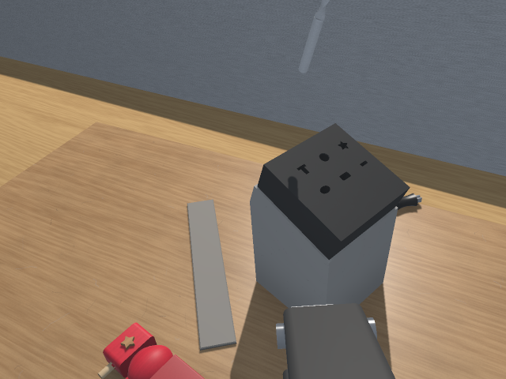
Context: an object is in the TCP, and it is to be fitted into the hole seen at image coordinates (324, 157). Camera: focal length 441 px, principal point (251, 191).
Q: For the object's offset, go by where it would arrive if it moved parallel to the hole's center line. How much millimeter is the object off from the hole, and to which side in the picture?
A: 26 mm to the left

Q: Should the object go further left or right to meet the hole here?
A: right
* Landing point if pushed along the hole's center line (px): (289, 113)
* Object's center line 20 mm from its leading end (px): (312, 38)
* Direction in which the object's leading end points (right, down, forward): [-0.14, 0.52, 0.84]
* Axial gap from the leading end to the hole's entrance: 30 mm
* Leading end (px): (302, 70)

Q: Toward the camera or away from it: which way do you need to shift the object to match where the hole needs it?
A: Toward

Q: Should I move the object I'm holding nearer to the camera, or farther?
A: I should move it nearer.

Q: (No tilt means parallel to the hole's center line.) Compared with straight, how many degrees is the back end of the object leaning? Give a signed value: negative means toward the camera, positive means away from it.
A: -5°

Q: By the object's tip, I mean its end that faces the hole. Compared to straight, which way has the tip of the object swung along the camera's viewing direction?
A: Away from the camera
